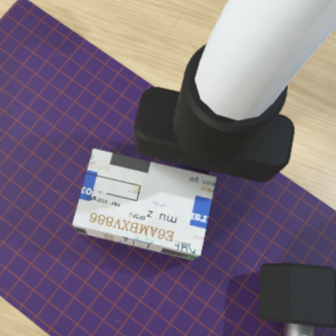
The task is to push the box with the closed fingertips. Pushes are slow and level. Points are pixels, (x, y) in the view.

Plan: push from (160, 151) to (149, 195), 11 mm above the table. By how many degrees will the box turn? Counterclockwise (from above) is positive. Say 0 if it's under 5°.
0
